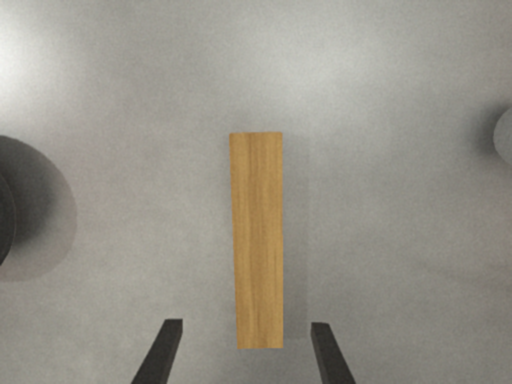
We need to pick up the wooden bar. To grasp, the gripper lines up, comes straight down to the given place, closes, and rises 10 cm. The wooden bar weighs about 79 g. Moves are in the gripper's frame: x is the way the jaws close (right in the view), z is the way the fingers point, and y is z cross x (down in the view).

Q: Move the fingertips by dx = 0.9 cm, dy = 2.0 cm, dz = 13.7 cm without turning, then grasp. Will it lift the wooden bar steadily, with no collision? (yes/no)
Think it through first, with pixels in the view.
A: Open fingertips: (229, 242) and (292, 244)
Their height above the table: 0.8 cm
Way in: clear.
The fingers overlap it by 1.3 cm from their tips.
Width at the pads: 3.7 cm
Once gripped, the pads press on it head-on.
Weight: about 79 g
Center of mass: (257, 243), 0.1 cm horizontally from the middle of where it's gripped
The pads can hold that.
Answer: yes
